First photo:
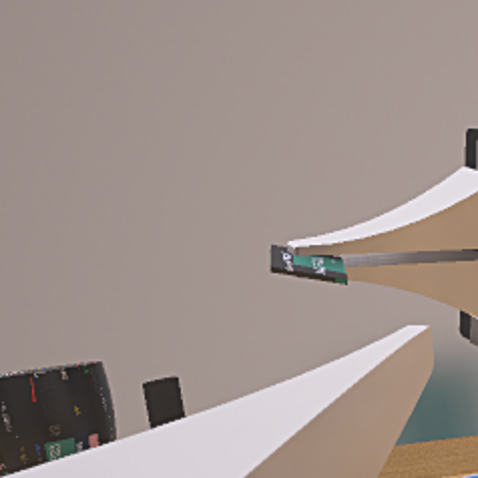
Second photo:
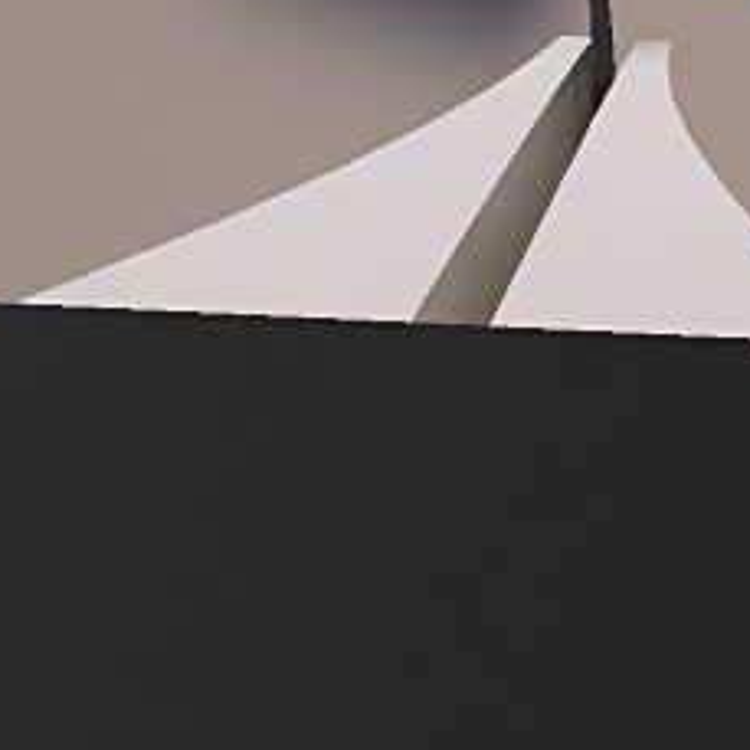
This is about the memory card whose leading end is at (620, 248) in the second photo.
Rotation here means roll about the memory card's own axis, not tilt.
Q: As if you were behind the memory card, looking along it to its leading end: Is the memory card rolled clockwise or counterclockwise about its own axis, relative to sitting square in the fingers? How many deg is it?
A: counterclockwise, 10°
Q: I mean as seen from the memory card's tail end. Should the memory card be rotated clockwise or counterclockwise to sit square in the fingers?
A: clockwise
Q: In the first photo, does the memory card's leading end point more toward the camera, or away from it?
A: toward
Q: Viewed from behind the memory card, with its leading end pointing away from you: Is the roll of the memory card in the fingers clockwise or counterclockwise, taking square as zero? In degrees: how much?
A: counterclockwise, 10°
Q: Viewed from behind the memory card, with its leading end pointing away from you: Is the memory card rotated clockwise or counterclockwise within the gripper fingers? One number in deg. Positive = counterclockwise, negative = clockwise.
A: 10
